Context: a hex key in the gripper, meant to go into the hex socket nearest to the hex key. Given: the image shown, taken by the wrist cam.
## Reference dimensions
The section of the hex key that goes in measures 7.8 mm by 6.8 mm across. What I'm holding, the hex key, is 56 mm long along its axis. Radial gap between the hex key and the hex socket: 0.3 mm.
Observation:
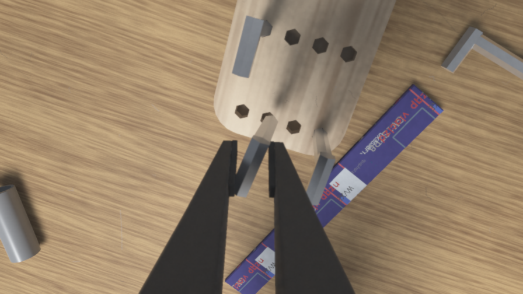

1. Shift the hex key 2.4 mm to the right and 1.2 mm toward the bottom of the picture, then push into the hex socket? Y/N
No. That move goes the wrong way. Tilt the hex key's tail end 3.3° toward the bottom of the picture, pivoting on its leading end. Turn it 6.5° anticlockwise, as seen from its tail end. Move the hex key 2.4 mm to the left and 1.2 mm toward the bottom of the picture. Then guide it straight in.
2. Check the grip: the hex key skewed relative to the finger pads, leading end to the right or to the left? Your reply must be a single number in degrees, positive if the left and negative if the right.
-7.7
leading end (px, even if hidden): [270, 122]
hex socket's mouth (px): [267, 119]
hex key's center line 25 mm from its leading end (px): [265, 133]
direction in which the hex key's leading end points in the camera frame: [0.12, -0.26, 0.96]
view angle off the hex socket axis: 14.8°
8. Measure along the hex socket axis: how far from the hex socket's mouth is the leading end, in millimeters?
Unclear from nearly end-on: roughly 1 to 21 mm. A look from the side would settle it.
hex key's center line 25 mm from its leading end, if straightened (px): [265, 136]
